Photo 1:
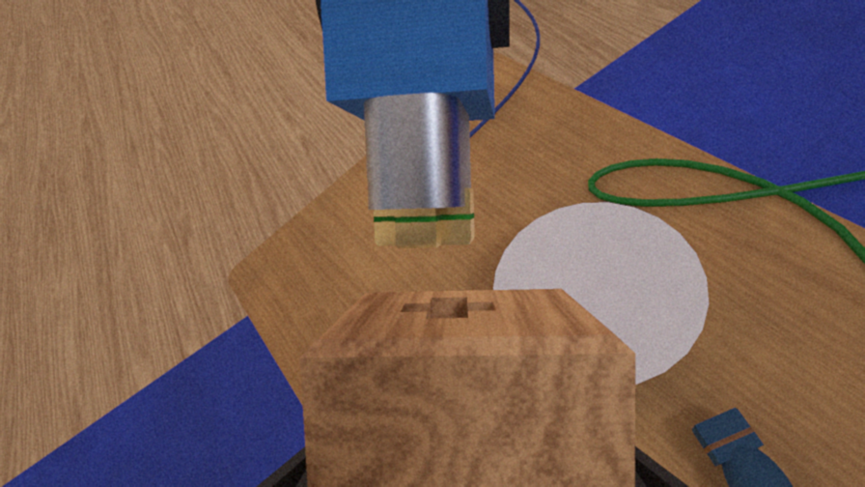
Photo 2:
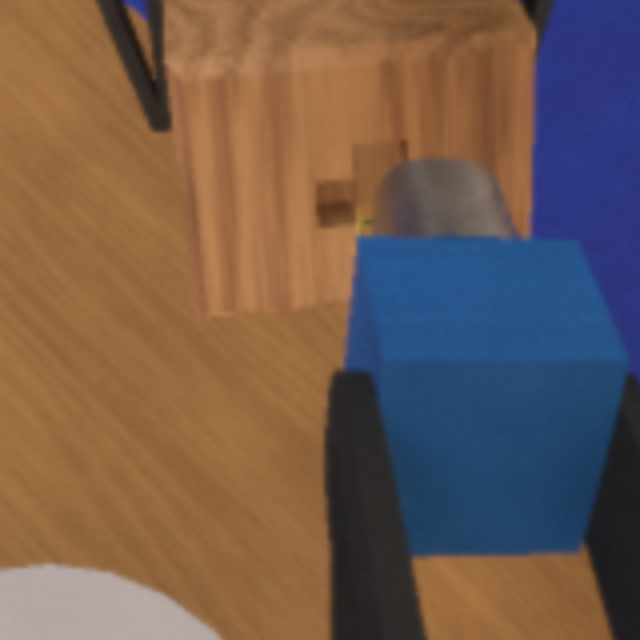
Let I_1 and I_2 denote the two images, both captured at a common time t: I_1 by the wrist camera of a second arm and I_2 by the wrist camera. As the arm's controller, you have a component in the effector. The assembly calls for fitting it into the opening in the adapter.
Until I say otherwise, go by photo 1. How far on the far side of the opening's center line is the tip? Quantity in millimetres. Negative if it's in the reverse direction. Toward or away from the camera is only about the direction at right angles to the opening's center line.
-2.9
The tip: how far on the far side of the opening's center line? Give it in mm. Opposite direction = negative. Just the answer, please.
-2.9
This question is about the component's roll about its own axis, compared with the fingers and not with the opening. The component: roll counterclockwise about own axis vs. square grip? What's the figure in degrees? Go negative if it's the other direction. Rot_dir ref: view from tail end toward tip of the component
0
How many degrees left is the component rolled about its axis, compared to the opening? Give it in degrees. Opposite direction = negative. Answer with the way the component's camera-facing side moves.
+7
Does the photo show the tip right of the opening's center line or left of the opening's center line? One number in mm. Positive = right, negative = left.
-3.7
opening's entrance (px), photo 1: (448, 306)
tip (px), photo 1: (425, 243)
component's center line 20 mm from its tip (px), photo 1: (422, 129)
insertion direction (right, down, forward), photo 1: [0.03, 0.99, 0.10]
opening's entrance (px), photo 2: (381, 199)
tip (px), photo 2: (422, 226)
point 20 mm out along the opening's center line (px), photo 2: (403, 284)
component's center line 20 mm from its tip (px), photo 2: (449, 319)
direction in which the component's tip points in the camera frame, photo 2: [0.00, -0.61, 0.79]
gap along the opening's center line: 12.2 mm
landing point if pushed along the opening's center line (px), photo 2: (407, 177)
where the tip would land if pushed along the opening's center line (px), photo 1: (428, 311)
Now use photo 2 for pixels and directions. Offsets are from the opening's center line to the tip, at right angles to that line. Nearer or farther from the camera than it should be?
nearer
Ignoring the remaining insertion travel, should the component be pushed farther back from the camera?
Yes.
